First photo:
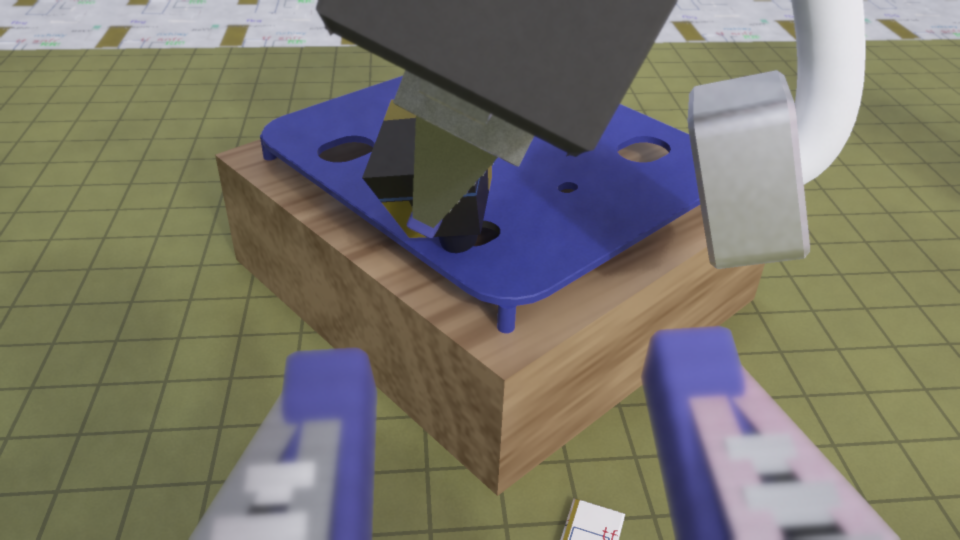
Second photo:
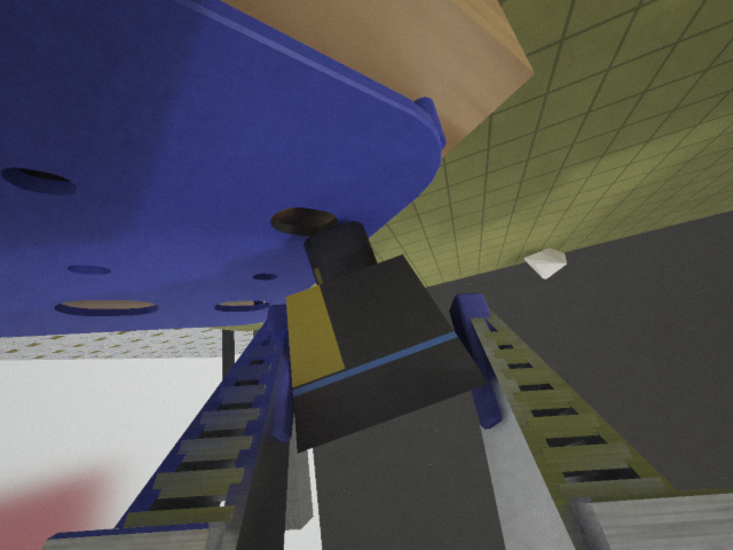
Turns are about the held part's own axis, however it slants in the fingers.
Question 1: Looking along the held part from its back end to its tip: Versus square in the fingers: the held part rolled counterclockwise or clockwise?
Counterclockwise
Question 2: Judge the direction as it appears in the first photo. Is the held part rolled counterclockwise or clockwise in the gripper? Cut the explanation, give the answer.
Counterclockwise
